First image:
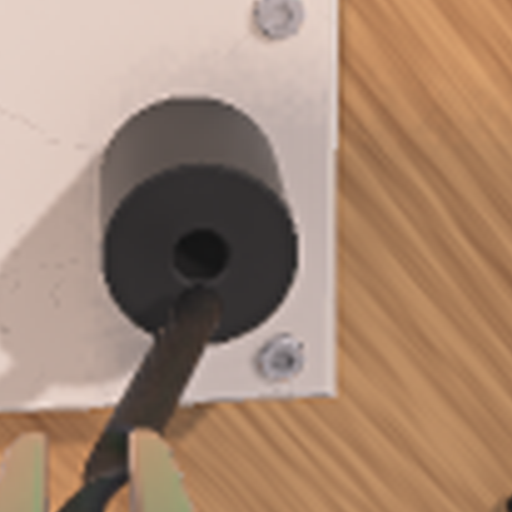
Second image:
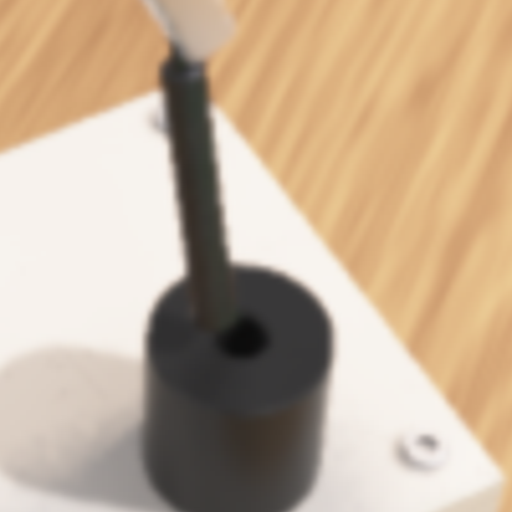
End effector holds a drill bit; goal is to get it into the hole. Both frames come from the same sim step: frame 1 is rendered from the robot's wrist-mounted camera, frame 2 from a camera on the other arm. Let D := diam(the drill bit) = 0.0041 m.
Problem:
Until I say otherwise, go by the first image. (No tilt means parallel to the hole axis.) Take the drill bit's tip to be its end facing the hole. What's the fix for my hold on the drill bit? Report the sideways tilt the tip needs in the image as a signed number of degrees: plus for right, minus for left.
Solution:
-15.8°

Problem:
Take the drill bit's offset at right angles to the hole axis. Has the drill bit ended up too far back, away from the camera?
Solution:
Yes
